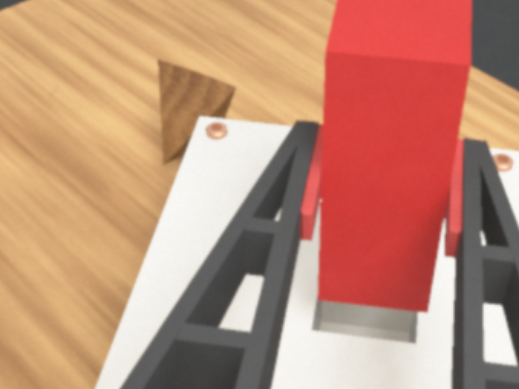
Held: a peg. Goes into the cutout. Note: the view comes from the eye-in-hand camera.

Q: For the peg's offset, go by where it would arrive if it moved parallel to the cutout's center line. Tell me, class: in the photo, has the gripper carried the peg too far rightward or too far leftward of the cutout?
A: It has carried it too far rightward.

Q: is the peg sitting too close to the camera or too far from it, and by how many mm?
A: too close to the camera, 2 mm
